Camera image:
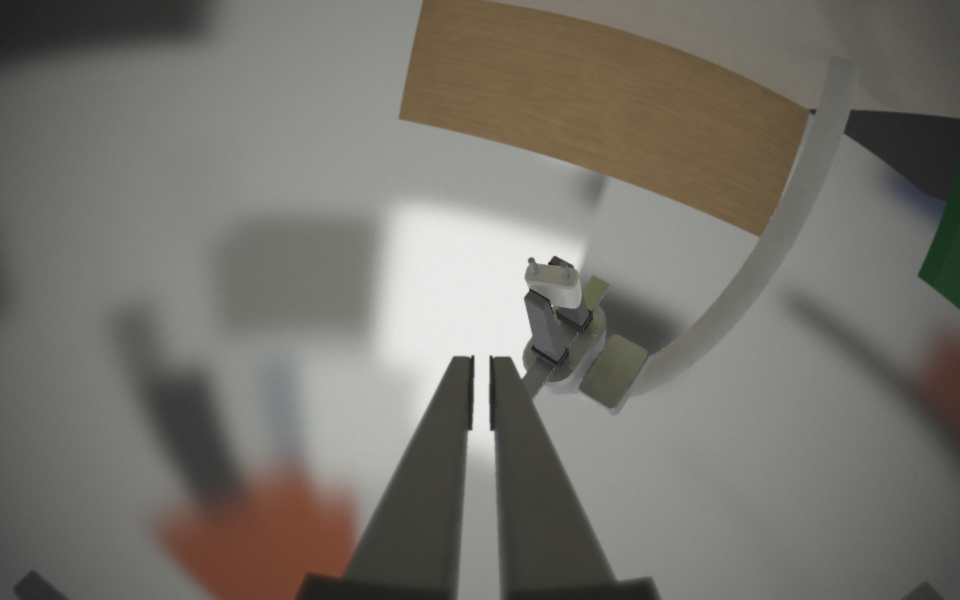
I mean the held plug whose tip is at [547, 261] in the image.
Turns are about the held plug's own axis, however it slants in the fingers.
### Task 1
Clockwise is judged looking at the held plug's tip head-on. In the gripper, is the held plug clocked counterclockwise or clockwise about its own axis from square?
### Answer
Counterclockwise
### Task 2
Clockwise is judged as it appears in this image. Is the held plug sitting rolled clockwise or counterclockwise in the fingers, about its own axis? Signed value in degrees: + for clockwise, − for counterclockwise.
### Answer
-21
